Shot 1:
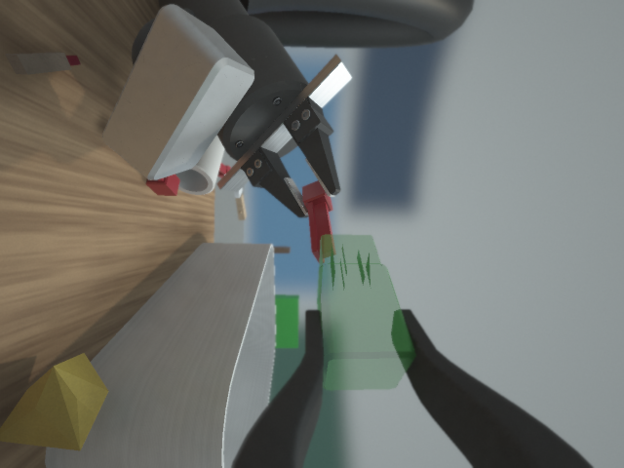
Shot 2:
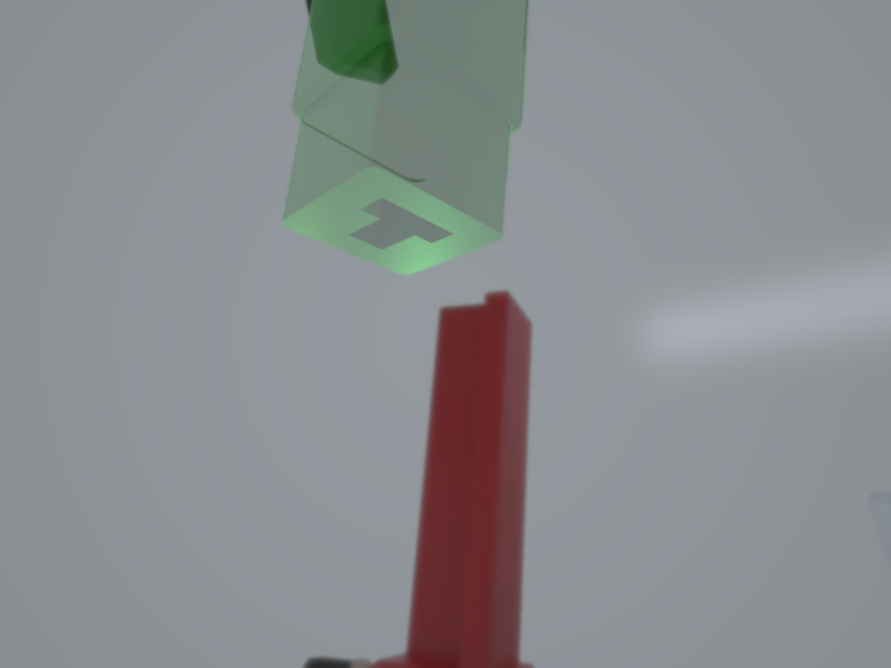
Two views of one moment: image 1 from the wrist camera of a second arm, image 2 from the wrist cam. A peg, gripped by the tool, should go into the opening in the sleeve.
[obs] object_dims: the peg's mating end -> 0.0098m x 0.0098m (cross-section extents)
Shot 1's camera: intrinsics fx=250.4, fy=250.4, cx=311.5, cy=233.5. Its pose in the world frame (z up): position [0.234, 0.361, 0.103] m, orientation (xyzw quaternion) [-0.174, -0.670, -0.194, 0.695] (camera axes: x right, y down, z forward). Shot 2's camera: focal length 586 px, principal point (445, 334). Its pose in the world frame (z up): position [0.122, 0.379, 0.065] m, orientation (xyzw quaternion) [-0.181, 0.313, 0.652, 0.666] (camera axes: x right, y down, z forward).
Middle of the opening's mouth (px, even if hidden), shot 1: (344, 253)
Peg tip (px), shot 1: (325, 255)
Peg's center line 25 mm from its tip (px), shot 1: (320, 221)
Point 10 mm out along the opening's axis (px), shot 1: (341, 237)
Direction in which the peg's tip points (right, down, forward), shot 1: [0.06, 0.68, -0.74]
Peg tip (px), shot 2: (482, 309)
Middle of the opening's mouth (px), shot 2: (391, 230)
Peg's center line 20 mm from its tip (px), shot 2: (471, 474)
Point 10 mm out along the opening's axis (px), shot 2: (381, 305)
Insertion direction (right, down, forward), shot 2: [0.09, -0.95, 0.29]
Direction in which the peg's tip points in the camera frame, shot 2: [0.09, -0.93, 0.35]
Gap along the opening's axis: 8.8 mm
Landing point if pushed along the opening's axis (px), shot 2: (487, 243)
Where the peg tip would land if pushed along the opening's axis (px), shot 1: (326, 269)

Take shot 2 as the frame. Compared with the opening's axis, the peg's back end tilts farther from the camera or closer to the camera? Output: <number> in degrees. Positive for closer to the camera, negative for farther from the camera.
3

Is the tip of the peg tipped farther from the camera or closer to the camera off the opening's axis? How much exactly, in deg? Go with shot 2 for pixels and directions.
3 degrees farther

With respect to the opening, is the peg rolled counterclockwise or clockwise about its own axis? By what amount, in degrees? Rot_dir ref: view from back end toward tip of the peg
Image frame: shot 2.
24 degrees clockwise

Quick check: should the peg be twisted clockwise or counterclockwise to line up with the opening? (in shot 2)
counterclockwise

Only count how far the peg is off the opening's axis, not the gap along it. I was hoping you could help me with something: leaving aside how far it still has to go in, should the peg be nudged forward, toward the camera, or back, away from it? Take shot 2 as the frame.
forward

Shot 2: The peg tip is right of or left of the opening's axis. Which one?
Right

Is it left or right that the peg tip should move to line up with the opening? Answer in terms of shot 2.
Left

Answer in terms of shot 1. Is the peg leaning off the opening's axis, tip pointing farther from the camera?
Yes

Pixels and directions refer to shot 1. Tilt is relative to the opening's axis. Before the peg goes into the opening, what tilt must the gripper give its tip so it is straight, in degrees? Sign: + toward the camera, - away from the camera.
+3°
